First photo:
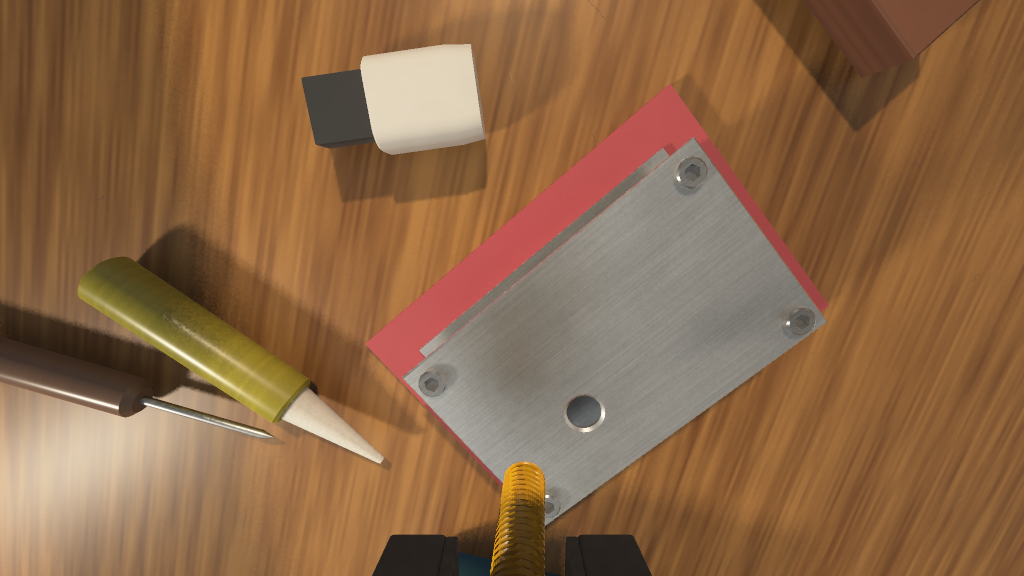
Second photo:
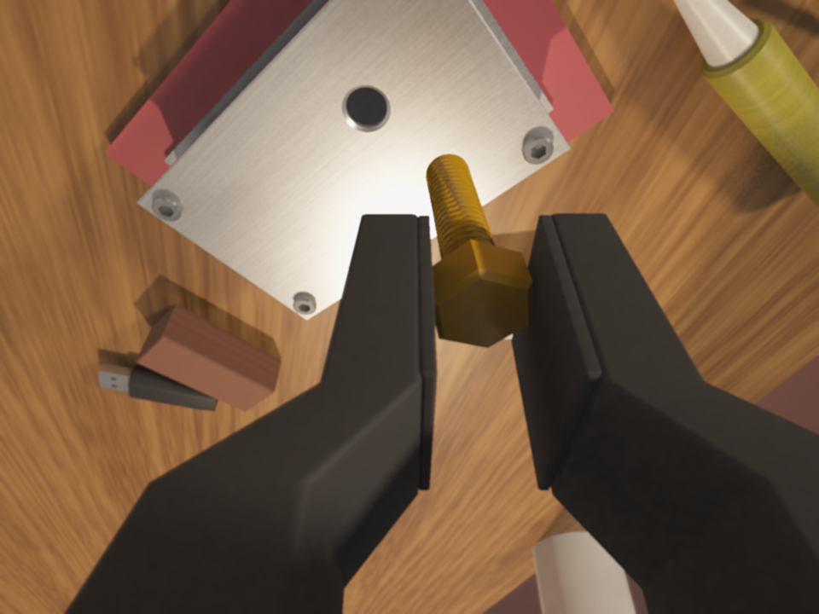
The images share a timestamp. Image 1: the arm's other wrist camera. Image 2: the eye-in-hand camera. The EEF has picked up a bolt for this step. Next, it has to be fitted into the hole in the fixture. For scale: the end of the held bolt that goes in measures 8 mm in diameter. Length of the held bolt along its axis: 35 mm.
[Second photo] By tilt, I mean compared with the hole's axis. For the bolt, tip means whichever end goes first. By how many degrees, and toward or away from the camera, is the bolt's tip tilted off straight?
2 degrees, away from the camera.

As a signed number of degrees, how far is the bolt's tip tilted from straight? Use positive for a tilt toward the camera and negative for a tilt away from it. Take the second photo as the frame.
-2°

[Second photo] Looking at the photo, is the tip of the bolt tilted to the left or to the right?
To the left.

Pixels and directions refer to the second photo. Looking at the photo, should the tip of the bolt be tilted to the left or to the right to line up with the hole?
To the right.

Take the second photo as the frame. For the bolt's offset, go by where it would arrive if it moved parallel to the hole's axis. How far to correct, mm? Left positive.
15.5 mm

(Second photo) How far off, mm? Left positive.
-15.5 mm
